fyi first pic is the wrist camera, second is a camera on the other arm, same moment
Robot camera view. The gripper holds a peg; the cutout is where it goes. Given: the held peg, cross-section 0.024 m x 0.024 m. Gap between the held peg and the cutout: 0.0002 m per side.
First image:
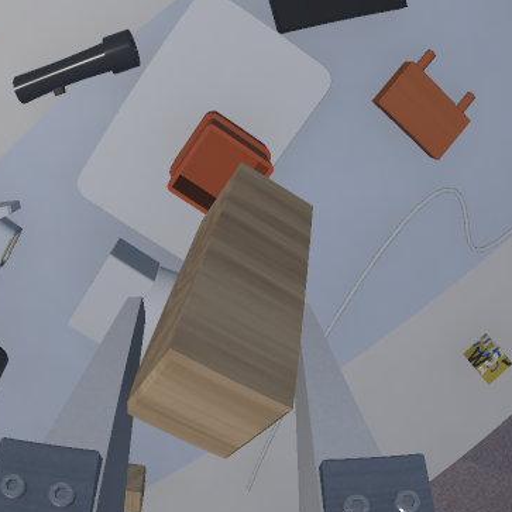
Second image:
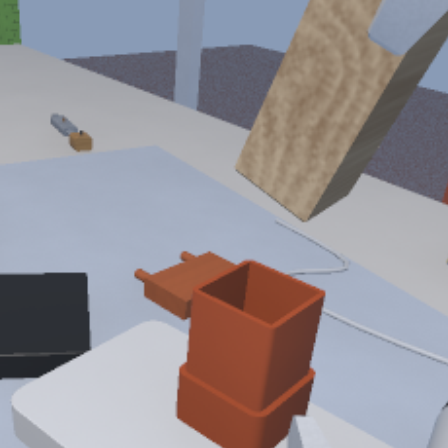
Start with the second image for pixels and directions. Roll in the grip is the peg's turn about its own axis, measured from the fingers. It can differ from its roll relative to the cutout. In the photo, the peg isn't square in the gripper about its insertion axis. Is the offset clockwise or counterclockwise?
Clockwise
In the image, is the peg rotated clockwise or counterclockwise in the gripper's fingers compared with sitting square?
clockwise
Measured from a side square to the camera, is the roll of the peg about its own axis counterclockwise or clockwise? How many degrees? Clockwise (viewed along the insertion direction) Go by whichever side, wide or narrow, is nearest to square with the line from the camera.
18° clockwise
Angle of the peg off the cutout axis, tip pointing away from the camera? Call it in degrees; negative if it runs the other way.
+11
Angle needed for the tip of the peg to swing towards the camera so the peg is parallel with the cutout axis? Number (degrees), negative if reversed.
+11
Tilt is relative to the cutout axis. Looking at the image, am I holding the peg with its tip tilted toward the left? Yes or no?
Yes
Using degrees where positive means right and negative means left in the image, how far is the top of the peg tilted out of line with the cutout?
17°
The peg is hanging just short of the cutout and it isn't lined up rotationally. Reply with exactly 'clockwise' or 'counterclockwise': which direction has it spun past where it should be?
counterclockwise
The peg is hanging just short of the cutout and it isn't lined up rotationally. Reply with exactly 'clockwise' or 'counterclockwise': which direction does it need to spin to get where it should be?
clockwise
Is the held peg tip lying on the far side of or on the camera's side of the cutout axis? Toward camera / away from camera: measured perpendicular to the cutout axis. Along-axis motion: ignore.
far side
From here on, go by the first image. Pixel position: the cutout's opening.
(220,177)
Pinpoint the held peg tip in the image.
(256,211)
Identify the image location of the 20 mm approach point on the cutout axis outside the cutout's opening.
(220,190)
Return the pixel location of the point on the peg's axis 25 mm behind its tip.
(242,262)
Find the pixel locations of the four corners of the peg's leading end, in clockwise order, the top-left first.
(243,165), (307,204), (267,253), (207,218)
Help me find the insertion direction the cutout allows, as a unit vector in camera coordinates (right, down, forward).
[-0.07, -0.29, 0.96]
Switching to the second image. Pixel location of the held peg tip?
(291,184)
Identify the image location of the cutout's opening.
(259,290)
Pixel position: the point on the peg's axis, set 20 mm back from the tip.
(326,120)
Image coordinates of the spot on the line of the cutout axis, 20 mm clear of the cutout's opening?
(269,224)
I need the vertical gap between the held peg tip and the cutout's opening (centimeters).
2.77
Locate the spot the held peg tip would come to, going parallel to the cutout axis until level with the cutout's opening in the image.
(276,275)
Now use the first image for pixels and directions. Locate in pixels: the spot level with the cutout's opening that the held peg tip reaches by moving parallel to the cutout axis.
(250,190)
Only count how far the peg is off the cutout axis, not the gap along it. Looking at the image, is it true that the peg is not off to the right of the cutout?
No
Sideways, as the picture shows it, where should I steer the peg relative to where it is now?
Further left
